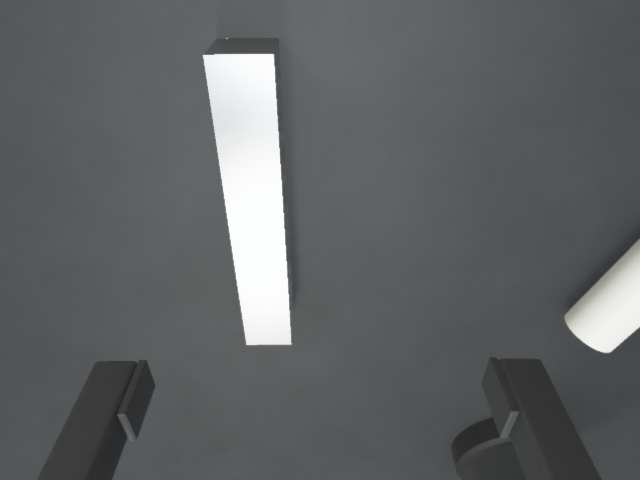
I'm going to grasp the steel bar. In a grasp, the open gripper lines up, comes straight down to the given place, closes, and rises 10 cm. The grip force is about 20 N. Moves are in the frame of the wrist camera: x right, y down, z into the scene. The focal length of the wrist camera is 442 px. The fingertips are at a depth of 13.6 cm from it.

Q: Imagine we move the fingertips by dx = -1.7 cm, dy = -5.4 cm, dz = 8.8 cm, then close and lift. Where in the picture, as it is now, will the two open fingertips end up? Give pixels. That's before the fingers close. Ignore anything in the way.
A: (184, 212) and (387, 211)

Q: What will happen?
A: It's held firmly, and lifts cleanly.

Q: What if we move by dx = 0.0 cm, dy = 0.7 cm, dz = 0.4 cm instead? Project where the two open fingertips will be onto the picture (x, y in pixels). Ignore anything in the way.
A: (156, 390) and (479, 388)

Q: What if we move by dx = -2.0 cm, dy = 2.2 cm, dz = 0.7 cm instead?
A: (96, 432) and (413, 430)

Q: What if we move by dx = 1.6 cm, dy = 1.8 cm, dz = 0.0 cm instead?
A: (204, 431) and (537, 429)

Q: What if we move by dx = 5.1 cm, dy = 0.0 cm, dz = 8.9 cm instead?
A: (318, 319) and (519, 318)
